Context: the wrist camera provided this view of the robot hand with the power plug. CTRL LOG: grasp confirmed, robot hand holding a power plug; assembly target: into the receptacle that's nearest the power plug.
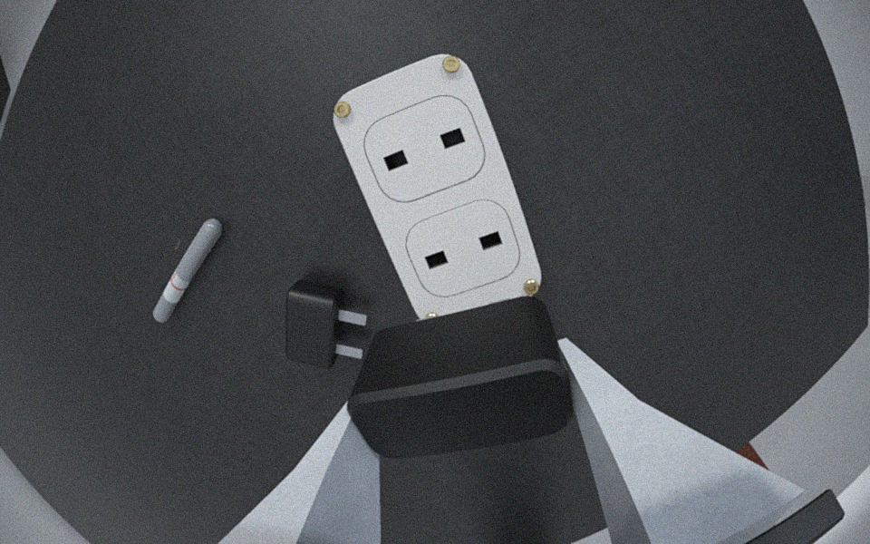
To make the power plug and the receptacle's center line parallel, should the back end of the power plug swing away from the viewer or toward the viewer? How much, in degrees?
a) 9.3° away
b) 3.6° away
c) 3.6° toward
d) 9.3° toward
c

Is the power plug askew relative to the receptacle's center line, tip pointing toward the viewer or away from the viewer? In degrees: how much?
toward, 3.6°

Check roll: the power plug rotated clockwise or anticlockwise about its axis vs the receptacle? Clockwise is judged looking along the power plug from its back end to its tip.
clockwise

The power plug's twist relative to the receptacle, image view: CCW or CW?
CW

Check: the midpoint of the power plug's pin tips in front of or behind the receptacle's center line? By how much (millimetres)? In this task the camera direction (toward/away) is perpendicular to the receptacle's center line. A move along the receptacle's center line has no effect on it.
behind, 7.6 mm

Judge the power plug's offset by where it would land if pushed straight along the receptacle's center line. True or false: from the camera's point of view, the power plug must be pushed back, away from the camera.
False

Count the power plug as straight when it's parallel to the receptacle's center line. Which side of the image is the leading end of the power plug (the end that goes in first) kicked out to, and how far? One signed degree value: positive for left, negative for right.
-2.6°
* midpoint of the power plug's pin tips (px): (464, 314)
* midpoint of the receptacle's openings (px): (463, 250)
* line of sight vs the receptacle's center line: 17.5°
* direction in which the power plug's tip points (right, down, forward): [0.09, -0.41, 0.91]
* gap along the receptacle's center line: 37.7 mm
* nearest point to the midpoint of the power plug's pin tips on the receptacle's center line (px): (466, 290)
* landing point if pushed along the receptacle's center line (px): (462, 269)
